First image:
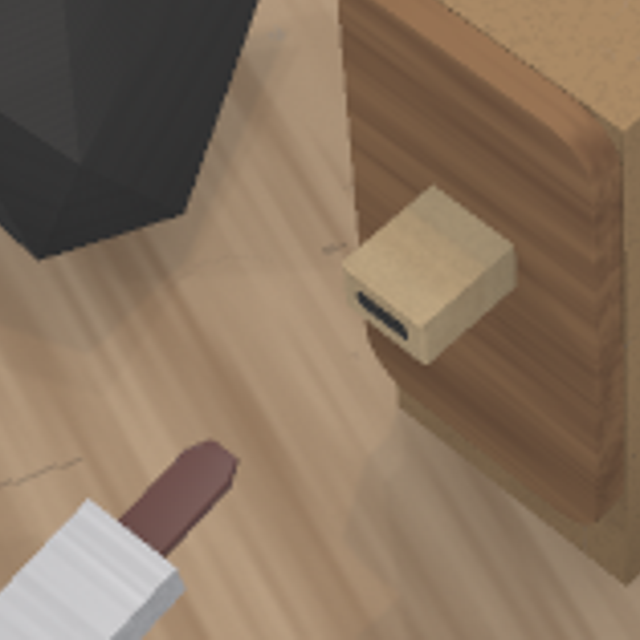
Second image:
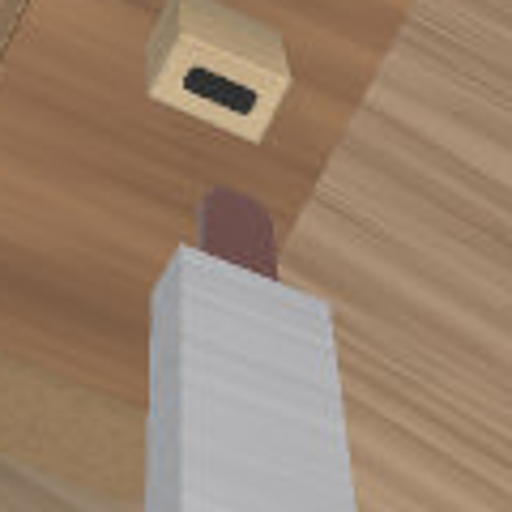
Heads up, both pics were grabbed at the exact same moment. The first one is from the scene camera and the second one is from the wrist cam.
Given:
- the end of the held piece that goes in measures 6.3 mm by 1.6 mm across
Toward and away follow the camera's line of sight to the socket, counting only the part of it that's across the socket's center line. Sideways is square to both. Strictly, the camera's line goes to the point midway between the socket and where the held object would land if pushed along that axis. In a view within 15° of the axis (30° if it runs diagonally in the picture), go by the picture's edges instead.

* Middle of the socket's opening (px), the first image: [382, 315]
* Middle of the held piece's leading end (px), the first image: [225, 450]
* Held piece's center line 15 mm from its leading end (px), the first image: [125, 556]
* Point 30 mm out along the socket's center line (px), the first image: [177, 494]
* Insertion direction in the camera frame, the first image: [0.68, -0.53, 0.51]
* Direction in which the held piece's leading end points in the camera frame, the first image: [0.65, -0.64, 0.41]
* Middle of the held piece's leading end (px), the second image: [235, 196]
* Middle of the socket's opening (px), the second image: [220, 90]
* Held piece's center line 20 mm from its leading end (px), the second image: [243, 359]
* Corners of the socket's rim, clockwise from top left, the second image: [192, 64], [259, 94], [247, 115], [181, 86]
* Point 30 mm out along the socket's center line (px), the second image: [242, 237]
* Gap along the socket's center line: 23.0 mm
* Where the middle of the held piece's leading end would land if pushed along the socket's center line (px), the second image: [219, 89]
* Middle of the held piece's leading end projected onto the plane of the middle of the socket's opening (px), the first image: [381, 314]
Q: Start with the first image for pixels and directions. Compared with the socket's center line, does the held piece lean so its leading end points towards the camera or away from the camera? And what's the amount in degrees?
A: 7 degrees towards
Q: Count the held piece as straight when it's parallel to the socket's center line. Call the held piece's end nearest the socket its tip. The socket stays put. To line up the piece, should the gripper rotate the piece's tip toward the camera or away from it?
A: Rotate the tip 7° away from the camera.
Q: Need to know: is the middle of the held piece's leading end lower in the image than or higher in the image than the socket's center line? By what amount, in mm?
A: 0.2 mm higher
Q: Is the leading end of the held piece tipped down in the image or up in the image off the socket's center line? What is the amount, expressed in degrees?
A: 6 degrees up
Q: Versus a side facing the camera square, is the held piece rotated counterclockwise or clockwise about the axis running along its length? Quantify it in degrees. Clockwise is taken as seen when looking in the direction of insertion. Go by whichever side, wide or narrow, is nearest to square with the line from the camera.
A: Unclear from this view: probably between 23 degrees counterclockwise and 54 degrees counterclockwise. I'd look again from closer, or from another side.
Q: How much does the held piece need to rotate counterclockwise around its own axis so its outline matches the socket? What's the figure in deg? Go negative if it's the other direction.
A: 0
